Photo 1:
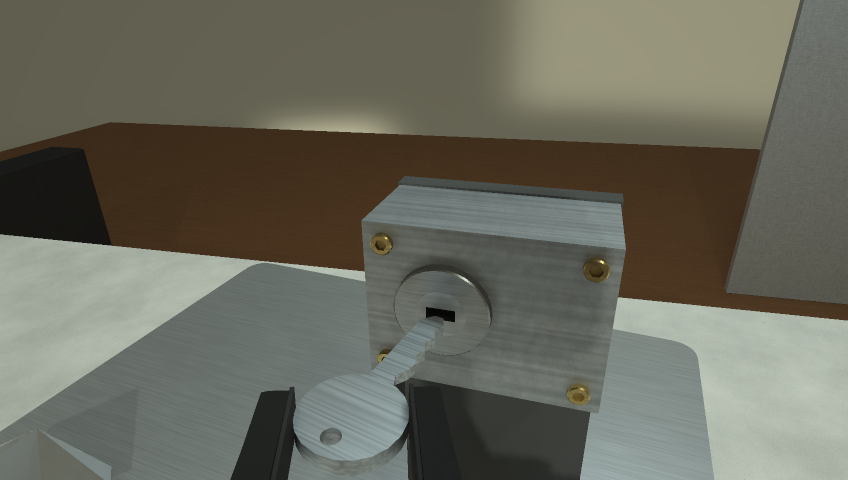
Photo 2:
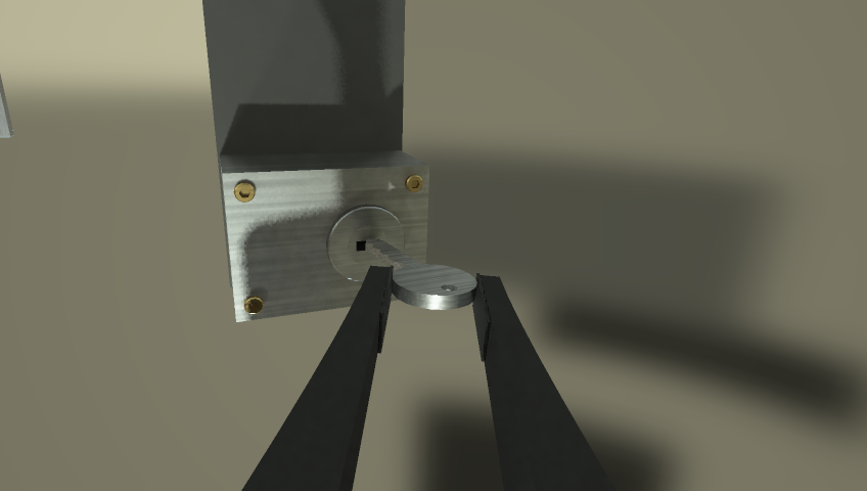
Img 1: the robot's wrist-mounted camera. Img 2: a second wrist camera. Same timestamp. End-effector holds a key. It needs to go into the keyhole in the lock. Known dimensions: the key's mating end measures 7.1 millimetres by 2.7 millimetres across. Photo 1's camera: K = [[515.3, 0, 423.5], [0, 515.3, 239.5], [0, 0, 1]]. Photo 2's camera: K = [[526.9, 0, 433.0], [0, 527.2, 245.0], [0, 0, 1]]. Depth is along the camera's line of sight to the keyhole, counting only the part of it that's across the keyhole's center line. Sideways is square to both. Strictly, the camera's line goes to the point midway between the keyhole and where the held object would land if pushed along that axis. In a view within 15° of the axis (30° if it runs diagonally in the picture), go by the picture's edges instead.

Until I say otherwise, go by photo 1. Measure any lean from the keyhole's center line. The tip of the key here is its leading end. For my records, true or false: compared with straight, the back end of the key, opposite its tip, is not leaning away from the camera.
False
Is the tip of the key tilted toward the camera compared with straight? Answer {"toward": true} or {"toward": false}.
{"toward": true}
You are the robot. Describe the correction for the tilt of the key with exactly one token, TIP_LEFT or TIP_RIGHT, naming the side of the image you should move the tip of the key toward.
TIP_LEFT
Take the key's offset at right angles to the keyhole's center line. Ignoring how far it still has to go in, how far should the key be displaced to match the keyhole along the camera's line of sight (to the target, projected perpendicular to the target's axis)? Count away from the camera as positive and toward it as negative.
-1.1 mm
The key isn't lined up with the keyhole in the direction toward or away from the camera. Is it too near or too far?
Too far
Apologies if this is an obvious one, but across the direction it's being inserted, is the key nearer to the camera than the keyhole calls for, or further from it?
further
